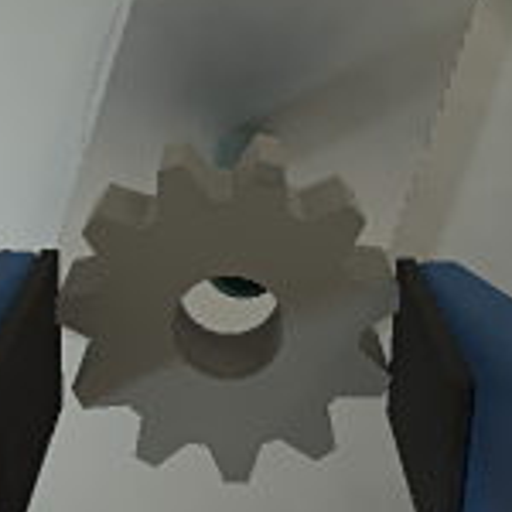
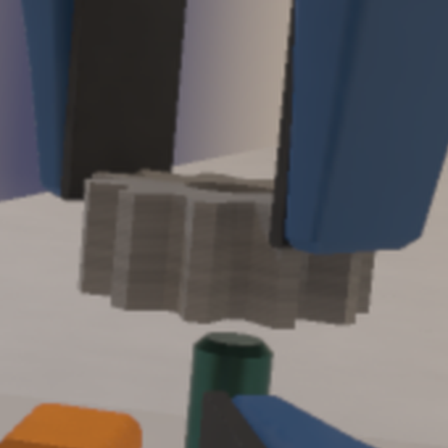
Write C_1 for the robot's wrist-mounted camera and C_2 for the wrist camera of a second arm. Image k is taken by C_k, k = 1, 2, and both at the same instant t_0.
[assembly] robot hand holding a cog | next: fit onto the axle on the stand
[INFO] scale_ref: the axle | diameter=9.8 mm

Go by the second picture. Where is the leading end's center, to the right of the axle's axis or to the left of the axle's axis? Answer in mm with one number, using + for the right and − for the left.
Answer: -2.1
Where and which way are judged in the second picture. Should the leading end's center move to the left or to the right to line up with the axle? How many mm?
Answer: right, 2.1 mm
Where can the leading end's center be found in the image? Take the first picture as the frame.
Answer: [229, 286]
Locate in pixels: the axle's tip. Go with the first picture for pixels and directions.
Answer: [244, 262]
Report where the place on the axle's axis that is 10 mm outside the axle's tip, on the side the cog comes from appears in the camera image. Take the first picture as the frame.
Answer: [244, 290]
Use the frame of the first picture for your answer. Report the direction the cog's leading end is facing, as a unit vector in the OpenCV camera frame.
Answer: [-0.03, -0.19, 0.98]
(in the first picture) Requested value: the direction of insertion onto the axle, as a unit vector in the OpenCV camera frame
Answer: [-0.03, -0.19, 0.98]
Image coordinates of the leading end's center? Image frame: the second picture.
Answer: [220, 297]
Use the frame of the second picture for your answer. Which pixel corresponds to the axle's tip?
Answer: [234, 338]
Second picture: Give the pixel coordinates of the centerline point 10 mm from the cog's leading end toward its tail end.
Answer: [227, 217]
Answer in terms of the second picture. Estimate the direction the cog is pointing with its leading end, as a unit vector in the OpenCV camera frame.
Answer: [-0.06, 0.99, 0.15]
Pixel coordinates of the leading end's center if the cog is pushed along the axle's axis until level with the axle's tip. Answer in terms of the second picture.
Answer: [216, 336]
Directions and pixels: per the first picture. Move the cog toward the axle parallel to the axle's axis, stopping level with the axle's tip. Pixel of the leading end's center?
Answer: [229, 273]
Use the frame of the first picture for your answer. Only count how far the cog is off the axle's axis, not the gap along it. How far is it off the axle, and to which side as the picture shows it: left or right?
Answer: 1.7 mm to the left
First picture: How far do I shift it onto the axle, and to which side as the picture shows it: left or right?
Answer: 1.7 mm to the right
